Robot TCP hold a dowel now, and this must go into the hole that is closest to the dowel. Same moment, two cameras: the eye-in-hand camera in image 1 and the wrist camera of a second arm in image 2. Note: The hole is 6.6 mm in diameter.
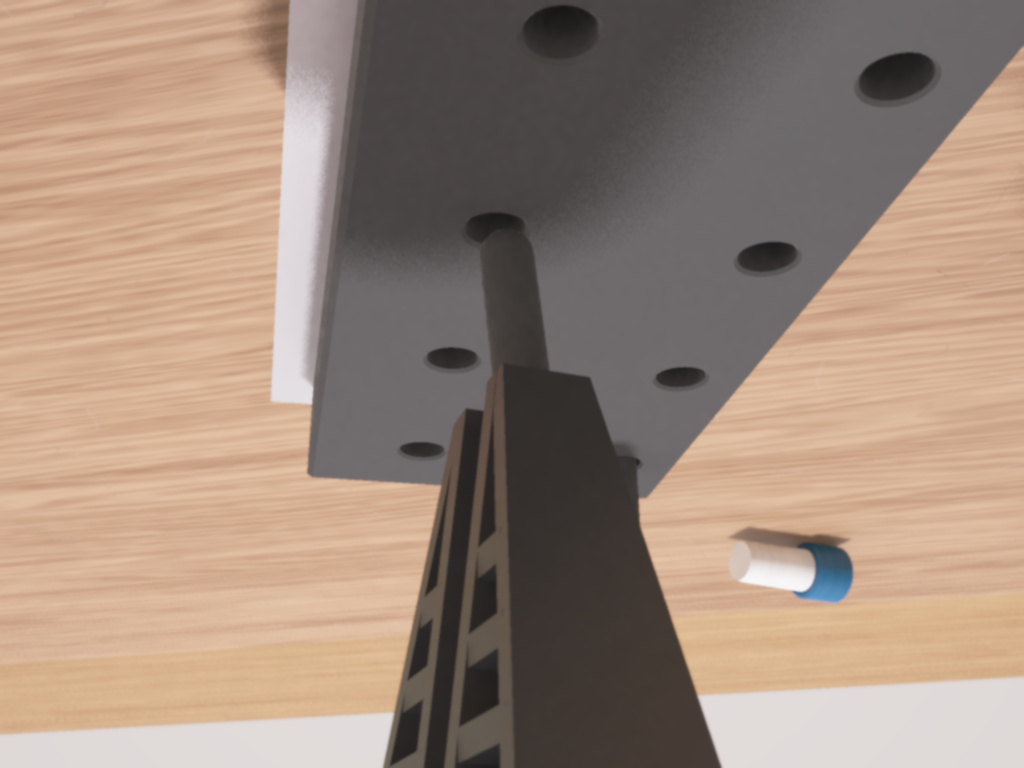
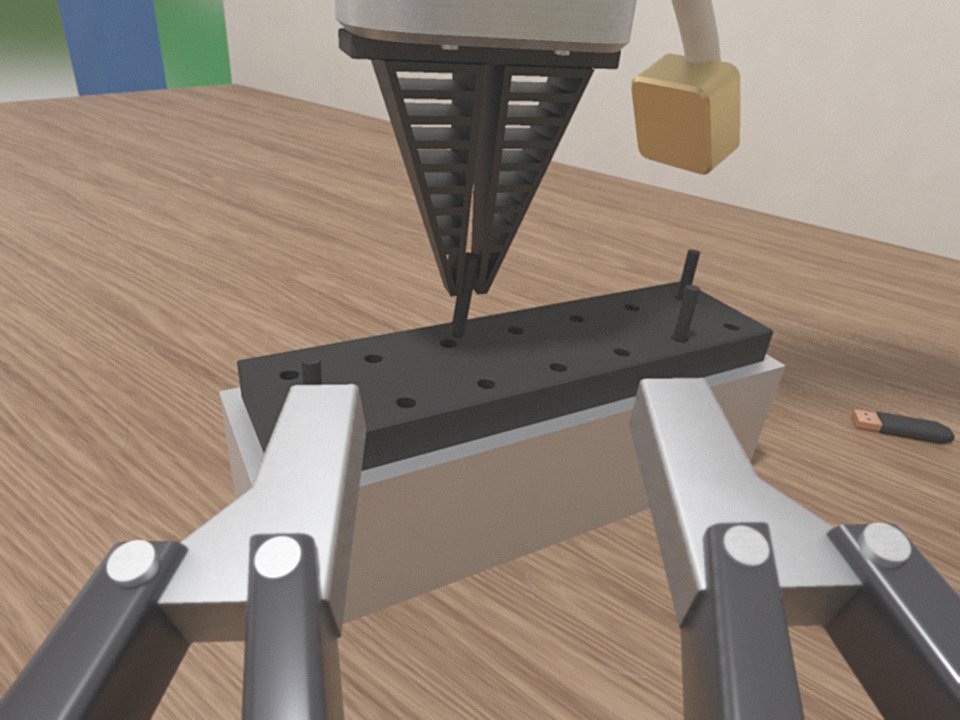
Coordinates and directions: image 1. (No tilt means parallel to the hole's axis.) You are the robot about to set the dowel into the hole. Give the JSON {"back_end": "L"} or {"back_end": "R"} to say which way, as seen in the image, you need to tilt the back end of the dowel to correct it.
{"back_end": "L"}
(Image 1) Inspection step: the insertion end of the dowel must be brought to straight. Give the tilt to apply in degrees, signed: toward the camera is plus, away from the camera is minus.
3°
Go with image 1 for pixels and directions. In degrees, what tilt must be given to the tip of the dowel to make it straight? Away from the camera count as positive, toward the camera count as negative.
-3°
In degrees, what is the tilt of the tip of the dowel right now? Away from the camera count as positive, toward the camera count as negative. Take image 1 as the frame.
+3°
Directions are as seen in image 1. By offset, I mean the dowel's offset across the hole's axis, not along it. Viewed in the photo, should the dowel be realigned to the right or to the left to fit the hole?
Left
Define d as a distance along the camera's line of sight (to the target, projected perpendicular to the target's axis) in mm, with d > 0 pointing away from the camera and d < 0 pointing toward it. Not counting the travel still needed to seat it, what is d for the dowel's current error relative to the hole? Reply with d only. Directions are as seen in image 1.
-3.2
